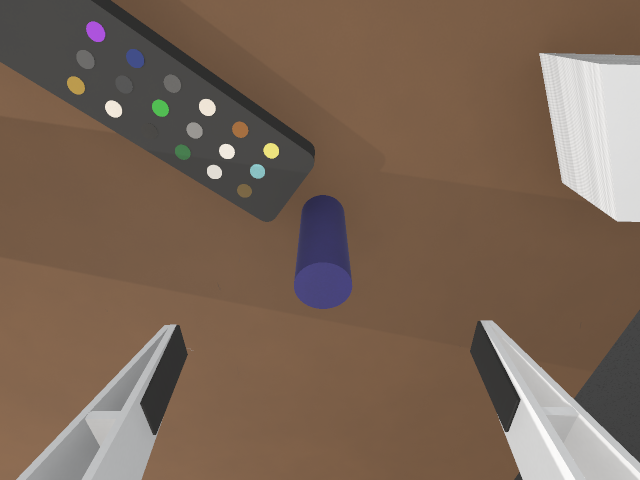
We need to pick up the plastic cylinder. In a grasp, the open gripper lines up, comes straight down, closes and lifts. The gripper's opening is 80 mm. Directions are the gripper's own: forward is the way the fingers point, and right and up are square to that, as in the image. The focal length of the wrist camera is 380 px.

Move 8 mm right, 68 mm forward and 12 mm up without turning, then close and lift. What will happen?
The fingers miss it, and close on air.

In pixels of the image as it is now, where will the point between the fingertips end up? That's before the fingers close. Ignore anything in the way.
[345, 196]
